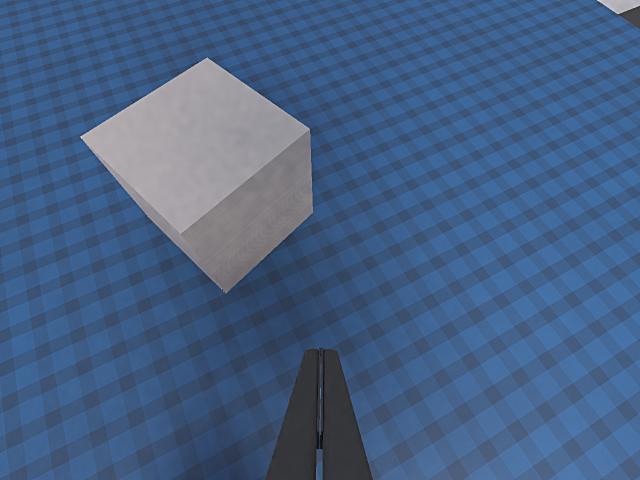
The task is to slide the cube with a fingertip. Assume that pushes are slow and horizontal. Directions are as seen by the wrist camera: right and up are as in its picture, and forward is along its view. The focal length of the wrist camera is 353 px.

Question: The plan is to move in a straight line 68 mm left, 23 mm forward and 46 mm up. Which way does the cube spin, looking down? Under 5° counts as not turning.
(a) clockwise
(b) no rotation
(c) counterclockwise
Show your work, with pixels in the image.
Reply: The push goes from (321, 355) to (149, 221).
In the image, it goes mostly left.
The center of mass is at (216, 181).
The push's line passes below the center of mass.
Pushing left, below the center of mass, turns it clockwise.
Answer: a
